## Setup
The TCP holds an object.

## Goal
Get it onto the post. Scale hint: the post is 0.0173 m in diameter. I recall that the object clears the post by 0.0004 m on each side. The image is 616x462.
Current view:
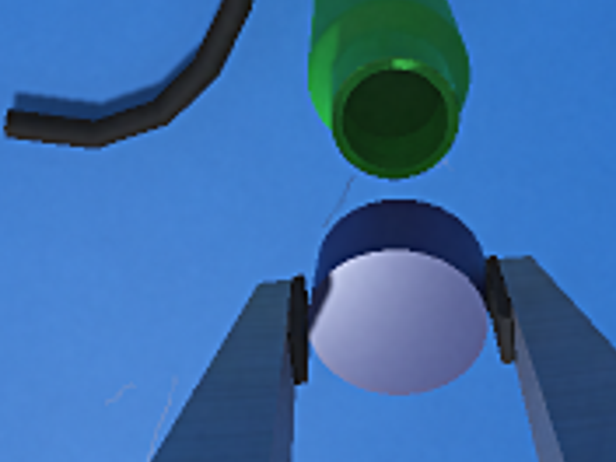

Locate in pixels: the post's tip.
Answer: (395, 119)
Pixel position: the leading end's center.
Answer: (401, 270)
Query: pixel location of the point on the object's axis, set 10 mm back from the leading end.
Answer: (398, 313)
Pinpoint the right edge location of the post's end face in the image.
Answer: (459, 111)
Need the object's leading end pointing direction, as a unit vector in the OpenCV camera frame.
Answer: [0.08, -0.33, 0.94]
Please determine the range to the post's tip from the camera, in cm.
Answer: 16.2 cm
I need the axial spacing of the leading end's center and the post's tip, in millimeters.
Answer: 8.1 mm
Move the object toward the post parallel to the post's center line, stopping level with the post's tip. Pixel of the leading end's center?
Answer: (398, 245)
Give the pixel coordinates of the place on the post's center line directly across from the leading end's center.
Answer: (398, 140)
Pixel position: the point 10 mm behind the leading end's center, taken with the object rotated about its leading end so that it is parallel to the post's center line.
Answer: (405, 304)
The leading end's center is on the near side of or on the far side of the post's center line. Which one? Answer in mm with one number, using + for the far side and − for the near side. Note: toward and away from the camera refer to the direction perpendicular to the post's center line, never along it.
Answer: 18.2
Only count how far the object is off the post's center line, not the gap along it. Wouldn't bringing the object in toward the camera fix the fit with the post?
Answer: Yes
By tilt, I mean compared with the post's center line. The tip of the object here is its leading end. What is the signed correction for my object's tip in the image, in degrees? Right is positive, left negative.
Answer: -5.7°
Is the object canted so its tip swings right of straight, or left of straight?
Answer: Right
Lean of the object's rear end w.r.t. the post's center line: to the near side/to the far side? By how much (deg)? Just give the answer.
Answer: far side, 7.4°
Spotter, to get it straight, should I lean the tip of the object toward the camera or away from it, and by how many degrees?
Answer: Away from the camera, 7.4°
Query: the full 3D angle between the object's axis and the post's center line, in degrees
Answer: 9.3°
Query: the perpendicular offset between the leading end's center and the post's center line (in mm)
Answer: 18.2 mm
